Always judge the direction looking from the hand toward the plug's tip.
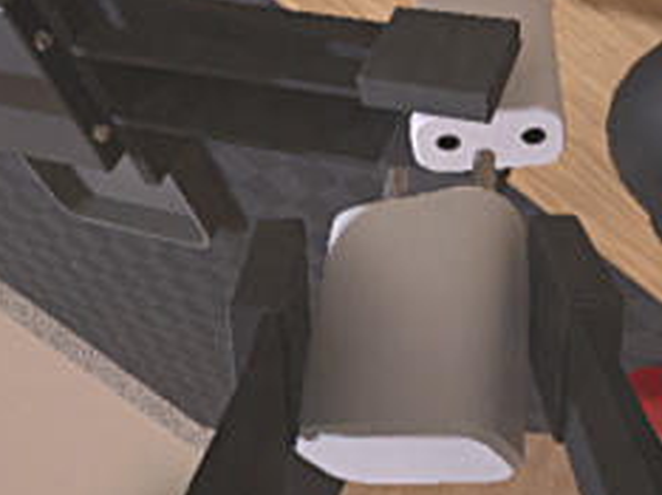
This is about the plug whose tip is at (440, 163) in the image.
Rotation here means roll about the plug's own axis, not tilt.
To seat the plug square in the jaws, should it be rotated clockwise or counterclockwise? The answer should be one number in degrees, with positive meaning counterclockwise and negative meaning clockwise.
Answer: -28

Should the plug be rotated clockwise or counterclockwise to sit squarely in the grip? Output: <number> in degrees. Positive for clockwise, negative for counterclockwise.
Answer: 28
